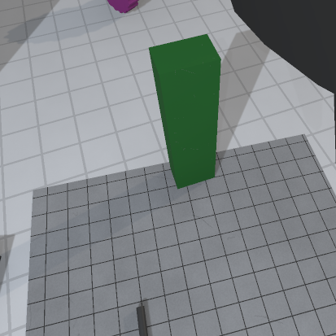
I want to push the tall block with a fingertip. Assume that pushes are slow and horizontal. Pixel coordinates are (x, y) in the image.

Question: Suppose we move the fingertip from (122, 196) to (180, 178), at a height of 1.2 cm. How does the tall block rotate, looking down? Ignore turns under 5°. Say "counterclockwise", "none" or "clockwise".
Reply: counterclockwise
